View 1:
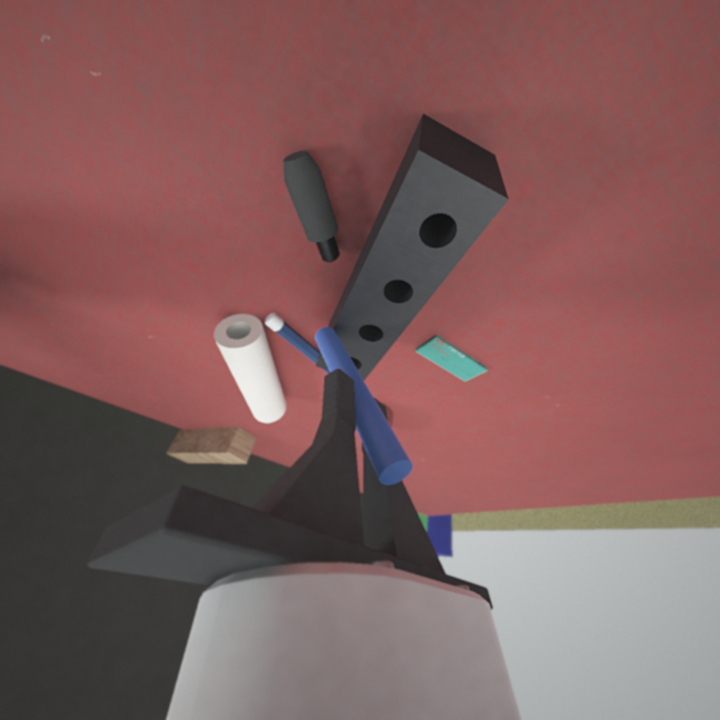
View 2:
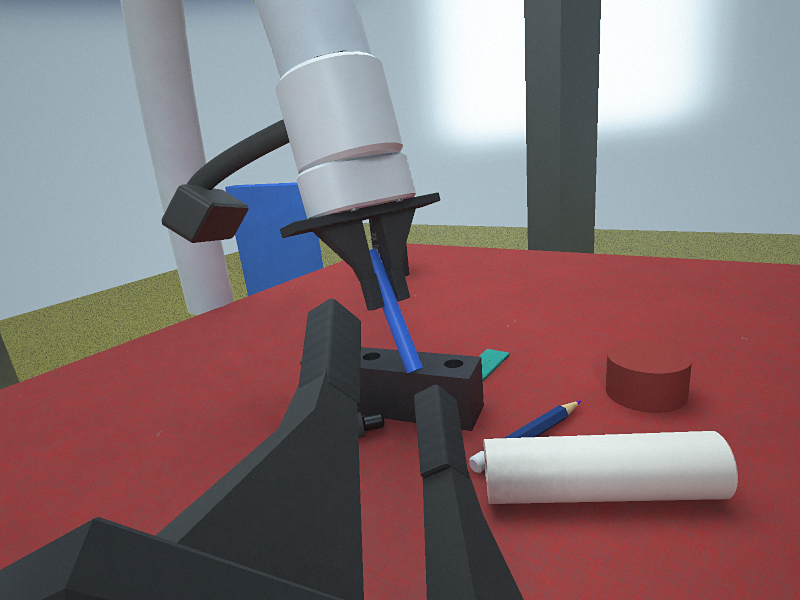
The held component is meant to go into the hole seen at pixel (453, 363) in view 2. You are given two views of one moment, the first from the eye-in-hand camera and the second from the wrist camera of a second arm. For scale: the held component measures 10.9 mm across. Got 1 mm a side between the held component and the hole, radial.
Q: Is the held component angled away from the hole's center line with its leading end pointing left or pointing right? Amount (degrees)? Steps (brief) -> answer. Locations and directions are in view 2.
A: Leading end at (415, 370)
50 mm back along its center line: (387, 299)
If it were straight, that would be at (407, 296)
The difference has a component of 22.7 px left
At about 1.59 px/mm, that's 22.7 / 1.59 = 14.3 mm
Its rear end leans asin(14.3 / 50) = 17° that way, so its leading end points right
Answer: Right, 17°
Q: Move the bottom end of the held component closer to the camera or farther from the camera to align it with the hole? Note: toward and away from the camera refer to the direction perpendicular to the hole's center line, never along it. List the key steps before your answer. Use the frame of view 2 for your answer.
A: View 2: leading end at (415, 370), hole at (453, 363)
View 1: leading end at (325, 336), hole at (351, 363)
Let g be the gap along the axis, d the offset away from view 2's camera, and s the offset to the right in view 2
s ≈ -25.1 mm
In view 2 it looks -3.0 mm out along the axis: 0.9 g + 0.44 d + 0.02 s = -3.0
In view 1 it looks -16.0 mm across the axis (right is positive): 0.99 d + 0.15 s = -16.0
Solving: g = 3.3 mm, d = -12.4 mm
Answer: Farther
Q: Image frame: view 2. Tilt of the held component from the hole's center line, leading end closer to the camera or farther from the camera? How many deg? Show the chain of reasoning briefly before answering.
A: If it were straight, the held component would be seen about 63° from end-on
It's seen about 94° from end-on
Its rear end leans 94 - 63 = 31° farther from the camera, so its leading end points closer to the camera
Answer: Closer, 31°
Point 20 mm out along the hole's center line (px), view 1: (344, 392)
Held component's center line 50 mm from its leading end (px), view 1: (357, 398)
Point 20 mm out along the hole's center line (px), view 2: (451, 335)
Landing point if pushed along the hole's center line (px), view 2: (415, 375)
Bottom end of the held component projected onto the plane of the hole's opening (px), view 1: (327, 331)
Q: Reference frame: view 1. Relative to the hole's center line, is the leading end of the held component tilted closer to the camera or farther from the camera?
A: Farther
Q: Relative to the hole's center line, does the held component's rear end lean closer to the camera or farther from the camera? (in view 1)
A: Closer
